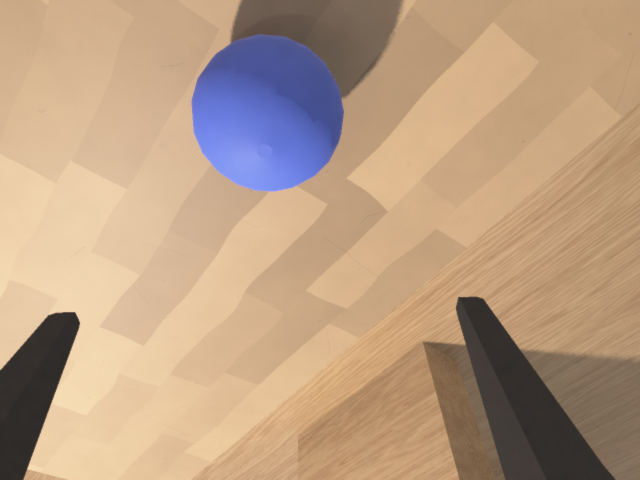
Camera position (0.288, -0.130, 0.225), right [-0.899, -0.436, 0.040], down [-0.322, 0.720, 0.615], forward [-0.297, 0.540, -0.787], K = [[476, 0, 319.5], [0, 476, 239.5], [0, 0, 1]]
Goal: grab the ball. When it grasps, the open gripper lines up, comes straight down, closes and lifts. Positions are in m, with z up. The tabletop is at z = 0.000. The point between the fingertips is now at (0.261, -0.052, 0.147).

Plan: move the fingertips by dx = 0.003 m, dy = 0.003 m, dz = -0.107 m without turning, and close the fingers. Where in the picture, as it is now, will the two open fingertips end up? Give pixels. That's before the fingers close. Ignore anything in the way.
(162, 125) and (378, 119)

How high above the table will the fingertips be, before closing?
0.040 m

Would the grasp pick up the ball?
Yes

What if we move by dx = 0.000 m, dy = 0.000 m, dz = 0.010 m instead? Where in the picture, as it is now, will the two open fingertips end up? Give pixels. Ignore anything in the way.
(61, 351) and (468, 334)

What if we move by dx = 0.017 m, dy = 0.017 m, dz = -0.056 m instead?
(78, 211) and (343, 202)

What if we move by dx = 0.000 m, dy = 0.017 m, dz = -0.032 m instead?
(107, 273) and (396, 263)

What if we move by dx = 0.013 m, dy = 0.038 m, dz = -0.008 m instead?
(17, 368) and (333, 355)

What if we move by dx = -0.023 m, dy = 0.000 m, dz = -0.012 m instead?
(184, 306) and (513, 293)

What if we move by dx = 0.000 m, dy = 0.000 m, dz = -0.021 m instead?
(106, 258) and (436, 247)
